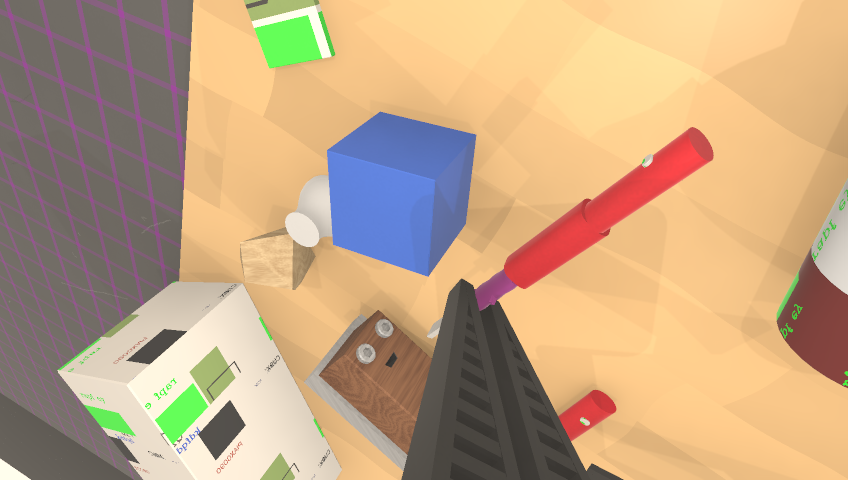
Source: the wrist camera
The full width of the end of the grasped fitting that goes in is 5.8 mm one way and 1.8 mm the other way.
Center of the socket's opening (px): [391, 360]
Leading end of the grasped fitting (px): [431, 332]
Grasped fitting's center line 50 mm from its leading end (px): [536, 258]
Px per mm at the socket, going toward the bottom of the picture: 2.9
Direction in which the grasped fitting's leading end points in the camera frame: [-0.52, 0.49, 0.70]
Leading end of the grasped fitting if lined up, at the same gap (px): [429, 334]
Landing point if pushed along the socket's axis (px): [394, 358]
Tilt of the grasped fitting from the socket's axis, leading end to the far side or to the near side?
Far side
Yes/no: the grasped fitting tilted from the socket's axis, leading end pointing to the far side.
Yes
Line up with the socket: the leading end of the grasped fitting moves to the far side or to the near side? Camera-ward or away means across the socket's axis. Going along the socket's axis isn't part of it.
Near side
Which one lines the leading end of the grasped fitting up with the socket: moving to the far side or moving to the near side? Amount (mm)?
Near side, 1.2 mm
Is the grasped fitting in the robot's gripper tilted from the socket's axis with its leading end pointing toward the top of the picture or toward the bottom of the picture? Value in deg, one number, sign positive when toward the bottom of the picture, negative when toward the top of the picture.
0.1
